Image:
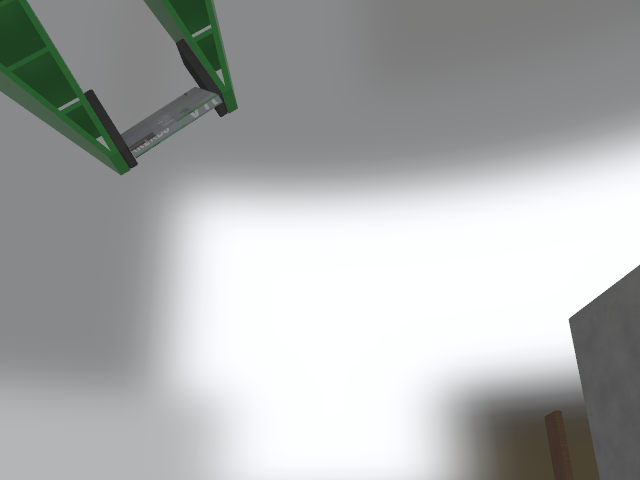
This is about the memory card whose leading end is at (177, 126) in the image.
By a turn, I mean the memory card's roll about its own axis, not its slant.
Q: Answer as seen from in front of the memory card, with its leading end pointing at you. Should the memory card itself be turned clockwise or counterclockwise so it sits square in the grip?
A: clockwise
